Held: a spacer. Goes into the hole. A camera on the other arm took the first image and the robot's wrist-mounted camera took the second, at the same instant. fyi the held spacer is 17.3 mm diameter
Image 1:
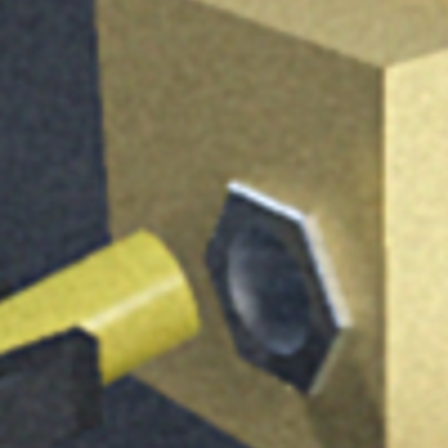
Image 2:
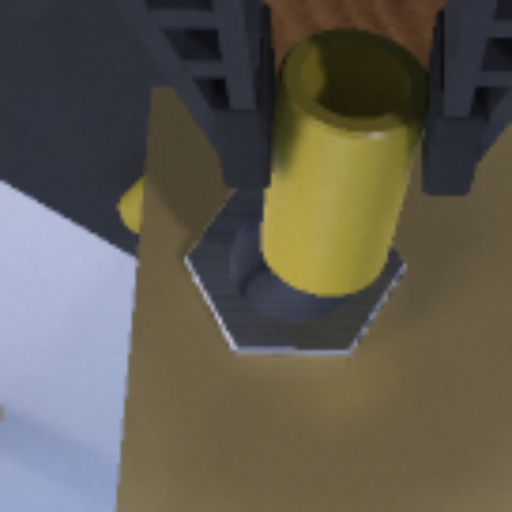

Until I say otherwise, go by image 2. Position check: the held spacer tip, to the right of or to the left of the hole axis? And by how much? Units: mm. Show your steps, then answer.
Tip at (324, 243), hole at (295, 260)
Gap along the axis ≈ 15.1 mm
Pushed straight in, it lands at (324, 287)
Its miss has a component of 28.3 px to the right
Scale that way ≈ 6.67 px/mm
Offset = 28.3 / 6.67 = 4.2 mm
Answer: Right, 4.2 mm

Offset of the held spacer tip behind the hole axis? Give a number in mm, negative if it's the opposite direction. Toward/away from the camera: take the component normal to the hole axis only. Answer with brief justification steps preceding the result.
Image 2: tip at (324, 243), hole at (295, 260)
Image 1: tip at (166, 284), hole at (268, 290)
Let g be the gap along the axis, d the offset away from image 2's camera, and s the offset to the right in image 2
s ≈ 4.2 mm
In image 2 it looks 2.0 mm out along the axis: 0.41 g + 0.91 d - 0.03 s = 2.0
In image 1 it looks 13.6 mm out along the axis: 0.84 g + 0.25 d + 0.49 s = 13.6
Solving: g = 15.1 mm, d = -4.5 mm
Answer: -4.5

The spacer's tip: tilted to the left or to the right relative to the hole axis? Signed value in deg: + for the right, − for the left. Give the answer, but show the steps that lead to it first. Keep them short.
Tip at (324, 243)
20 mm back along its center line: (344, 139)
If it were straight, that would be at (324, 170)
The difference has a component of 22.0 px to the right
At about 8.46 px/mm, that's 22.0 / 8.46 = 2.6 mm
Its back end leans asin(2.6 / 20) = 7° that way, so its tip points to the left
Answer: -7

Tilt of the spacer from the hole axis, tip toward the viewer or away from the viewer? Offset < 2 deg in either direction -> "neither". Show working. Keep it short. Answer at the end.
If it were straight, the spacer would be seen about 25° from end-on
It's seen about 39° from end-on
Its back end leans 39 - 25 = 14° away from the viewer, so its tip points toward the viewer
Answer: Toward

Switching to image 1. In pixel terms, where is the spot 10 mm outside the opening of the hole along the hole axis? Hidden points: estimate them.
(214, 310)

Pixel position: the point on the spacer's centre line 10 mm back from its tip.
(107, 315)

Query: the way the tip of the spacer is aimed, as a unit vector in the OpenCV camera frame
[0.82, -0.46, 0.33]

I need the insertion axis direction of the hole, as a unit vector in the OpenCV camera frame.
[0.79, -0.31, 0.54]

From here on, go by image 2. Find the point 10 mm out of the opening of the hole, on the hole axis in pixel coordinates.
(293, 230)

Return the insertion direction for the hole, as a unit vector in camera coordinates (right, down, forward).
[0.01, 0.30, 0.95]

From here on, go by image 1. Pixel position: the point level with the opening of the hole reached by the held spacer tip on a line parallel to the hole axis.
(248, 255)

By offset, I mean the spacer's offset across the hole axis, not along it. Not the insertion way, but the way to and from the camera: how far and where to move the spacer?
1.8 mm closer to the camera

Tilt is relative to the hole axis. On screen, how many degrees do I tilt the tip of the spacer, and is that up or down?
8°, down

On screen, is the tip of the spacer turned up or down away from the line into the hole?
up
